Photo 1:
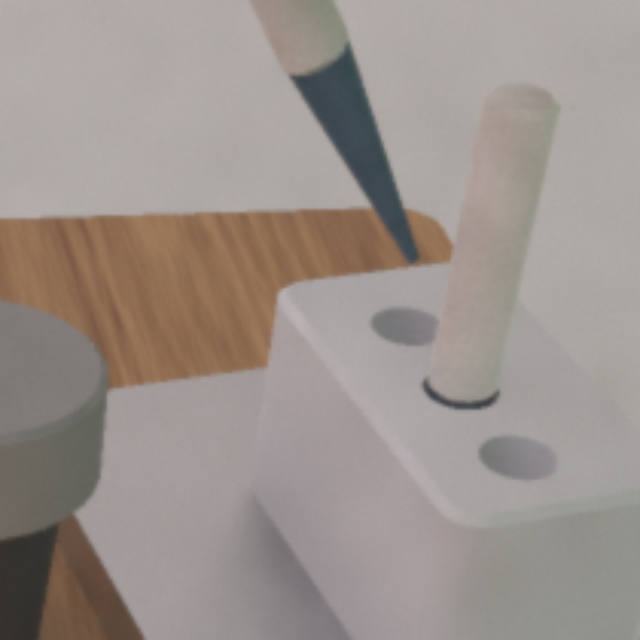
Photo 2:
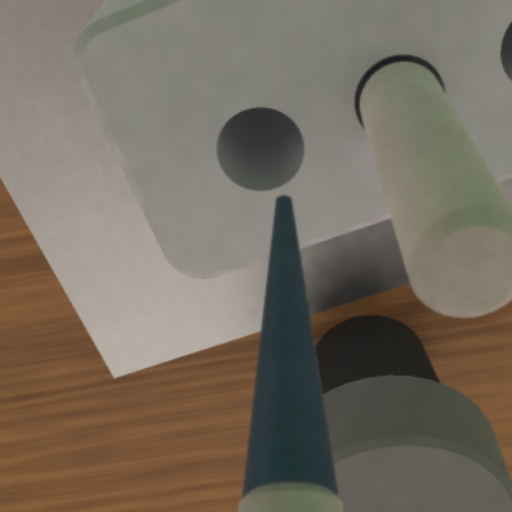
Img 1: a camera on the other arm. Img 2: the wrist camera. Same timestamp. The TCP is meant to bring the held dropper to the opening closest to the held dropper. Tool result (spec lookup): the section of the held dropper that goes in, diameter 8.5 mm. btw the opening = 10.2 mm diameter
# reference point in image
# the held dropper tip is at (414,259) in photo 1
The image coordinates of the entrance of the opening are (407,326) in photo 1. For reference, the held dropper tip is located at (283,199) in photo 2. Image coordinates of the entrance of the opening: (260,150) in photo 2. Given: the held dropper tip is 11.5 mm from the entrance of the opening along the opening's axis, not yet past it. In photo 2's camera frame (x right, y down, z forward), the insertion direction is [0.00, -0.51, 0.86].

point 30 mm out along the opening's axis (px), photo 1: (446,120)
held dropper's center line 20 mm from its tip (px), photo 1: (355,135)
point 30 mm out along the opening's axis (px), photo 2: (258,272)
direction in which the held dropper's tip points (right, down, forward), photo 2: [-0.01, -0.88, 0.47]
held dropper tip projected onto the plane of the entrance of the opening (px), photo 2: (282,160)
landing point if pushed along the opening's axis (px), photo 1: (399,335)
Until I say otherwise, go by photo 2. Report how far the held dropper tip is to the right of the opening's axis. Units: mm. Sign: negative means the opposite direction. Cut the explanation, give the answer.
+2.5
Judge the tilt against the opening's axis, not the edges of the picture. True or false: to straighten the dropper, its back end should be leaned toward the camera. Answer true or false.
true
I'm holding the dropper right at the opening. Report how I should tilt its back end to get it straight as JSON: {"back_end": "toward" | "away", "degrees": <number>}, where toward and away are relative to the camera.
{"back_end": "toward", "degrees": 31}
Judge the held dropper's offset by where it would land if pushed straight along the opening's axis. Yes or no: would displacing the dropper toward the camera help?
Yes
